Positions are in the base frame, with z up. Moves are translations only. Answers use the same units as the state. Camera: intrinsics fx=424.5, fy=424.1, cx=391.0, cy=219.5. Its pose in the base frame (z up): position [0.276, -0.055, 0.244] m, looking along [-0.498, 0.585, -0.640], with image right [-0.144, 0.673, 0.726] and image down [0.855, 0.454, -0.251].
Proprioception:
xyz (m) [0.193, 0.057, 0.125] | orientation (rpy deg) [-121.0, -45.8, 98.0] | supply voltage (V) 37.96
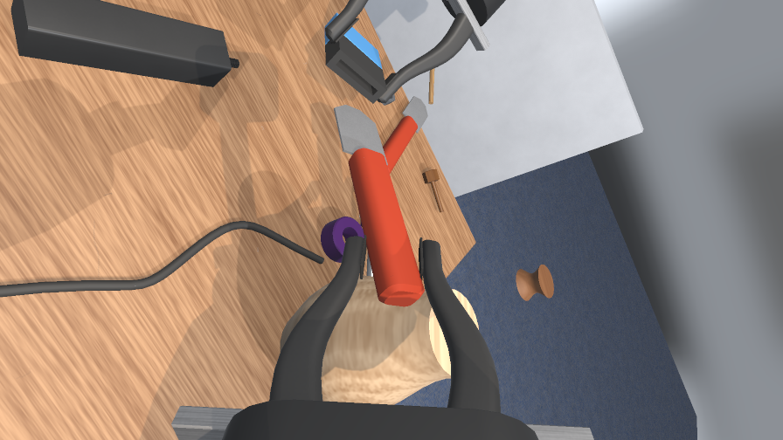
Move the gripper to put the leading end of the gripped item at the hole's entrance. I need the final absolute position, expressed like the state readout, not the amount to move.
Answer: [0.172, 0.054, 0.126]
